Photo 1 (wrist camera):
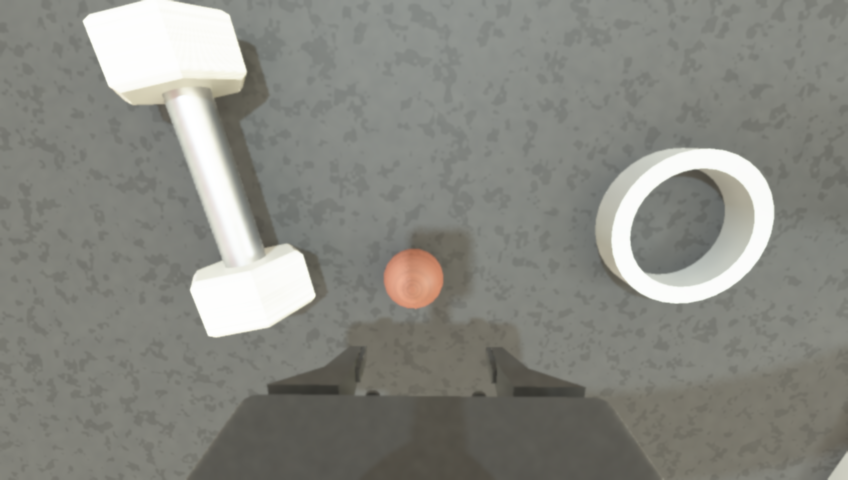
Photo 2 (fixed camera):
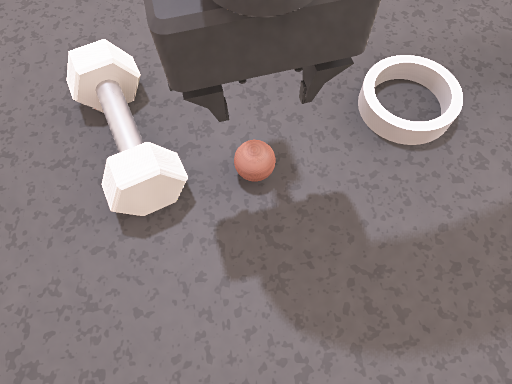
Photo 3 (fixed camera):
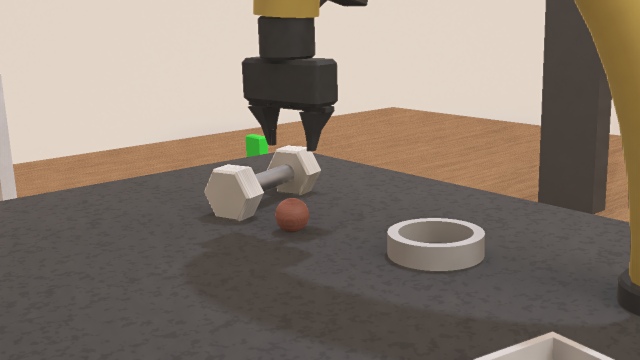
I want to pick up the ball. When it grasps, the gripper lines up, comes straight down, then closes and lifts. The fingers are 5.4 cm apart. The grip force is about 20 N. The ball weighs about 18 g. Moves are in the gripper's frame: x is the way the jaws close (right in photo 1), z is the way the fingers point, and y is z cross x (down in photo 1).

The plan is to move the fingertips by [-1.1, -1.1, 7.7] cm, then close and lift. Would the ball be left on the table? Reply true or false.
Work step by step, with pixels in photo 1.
Open fingertips: [367, 270] and [450, 271]
Their height above the table: 2.2 cm
Way in: clear.
The fingers overlap it by 1.7 cm from their tips.
Width at the pads: 3.7 cm
Once gripped, the pads press on it about 15° from head-on.
Weight: about 18 g
Center of mass: [413, 278], 0.6 cm horizontally from the middle of where it's gripped
The pads can hold that.
Answer: false

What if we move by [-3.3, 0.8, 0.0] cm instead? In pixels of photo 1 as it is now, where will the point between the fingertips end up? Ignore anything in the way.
[354, 367]

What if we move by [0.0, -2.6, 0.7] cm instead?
[426, 294]

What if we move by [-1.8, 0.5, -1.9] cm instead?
[382, 388]

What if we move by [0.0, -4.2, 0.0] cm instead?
[426, 265]

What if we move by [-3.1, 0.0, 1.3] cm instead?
[363, 337]

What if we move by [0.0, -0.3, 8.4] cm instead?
[426, 279]

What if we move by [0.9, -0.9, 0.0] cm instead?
[446, 335]

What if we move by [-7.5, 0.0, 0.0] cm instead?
[262, 351]
